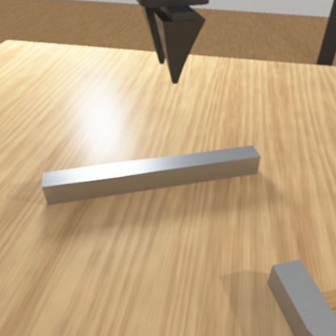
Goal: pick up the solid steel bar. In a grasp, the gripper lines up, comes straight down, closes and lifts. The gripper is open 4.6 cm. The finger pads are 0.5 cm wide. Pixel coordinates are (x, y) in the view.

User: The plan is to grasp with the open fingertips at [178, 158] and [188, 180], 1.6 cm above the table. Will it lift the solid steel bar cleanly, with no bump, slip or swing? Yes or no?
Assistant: No
